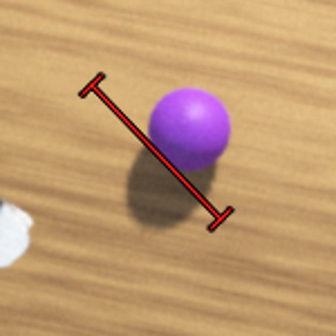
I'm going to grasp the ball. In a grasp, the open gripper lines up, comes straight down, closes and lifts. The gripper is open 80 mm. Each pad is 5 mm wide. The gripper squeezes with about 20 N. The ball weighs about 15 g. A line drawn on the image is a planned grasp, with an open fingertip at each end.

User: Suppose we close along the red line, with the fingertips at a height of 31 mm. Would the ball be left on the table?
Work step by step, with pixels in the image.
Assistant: Open fingertips: (91, 85) and (220, 219)
Way in: clear.
Between the pads: nothing. They close 4 mm to the side of it.
Answer: Yes
